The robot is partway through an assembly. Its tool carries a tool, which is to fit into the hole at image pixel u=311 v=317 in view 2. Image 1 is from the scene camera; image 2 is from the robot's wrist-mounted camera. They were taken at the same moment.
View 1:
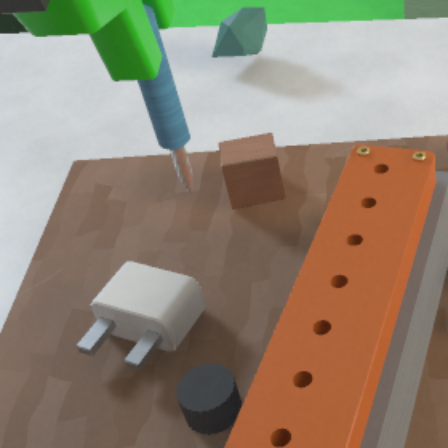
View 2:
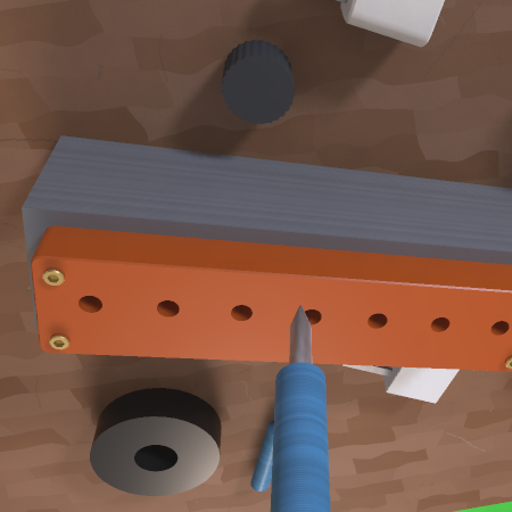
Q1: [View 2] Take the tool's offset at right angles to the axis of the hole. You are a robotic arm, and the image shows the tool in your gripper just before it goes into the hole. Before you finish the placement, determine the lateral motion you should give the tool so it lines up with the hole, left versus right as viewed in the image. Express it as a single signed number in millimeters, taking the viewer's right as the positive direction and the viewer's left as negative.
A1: +2 mm
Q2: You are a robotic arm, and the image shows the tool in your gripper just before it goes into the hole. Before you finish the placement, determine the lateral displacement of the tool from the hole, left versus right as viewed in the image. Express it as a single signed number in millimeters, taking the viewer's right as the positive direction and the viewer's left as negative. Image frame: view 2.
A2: -2 mm
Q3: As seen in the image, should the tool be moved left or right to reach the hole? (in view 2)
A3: Right
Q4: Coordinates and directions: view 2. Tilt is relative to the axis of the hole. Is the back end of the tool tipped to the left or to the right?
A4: left
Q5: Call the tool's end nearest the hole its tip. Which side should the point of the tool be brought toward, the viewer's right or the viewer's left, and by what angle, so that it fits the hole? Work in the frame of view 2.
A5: The viewer's left, 3°
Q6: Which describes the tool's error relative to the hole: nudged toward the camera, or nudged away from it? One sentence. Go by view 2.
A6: It's nudged toward the camera.
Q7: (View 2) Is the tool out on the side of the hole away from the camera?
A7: No
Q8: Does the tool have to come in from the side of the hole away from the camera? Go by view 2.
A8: No
